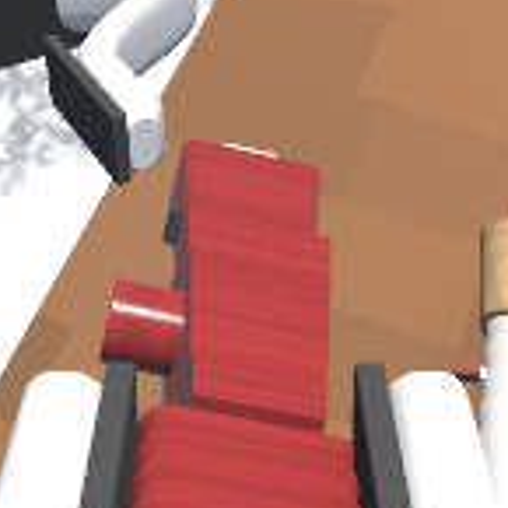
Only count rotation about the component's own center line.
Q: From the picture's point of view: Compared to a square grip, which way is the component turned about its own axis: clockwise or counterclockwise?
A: clockwise
